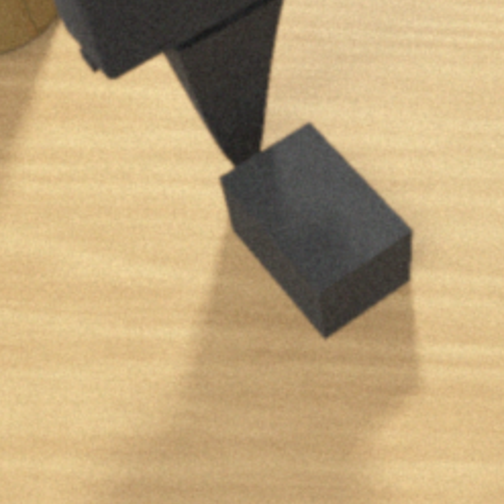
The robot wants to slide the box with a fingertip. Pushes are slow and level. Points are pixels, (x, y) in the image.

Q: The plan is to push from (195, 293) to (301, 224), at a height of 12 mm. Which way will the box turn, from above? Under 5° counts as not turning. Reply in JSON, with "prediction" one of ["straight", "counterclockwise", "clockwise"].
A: {"prediction": "clockwise"}
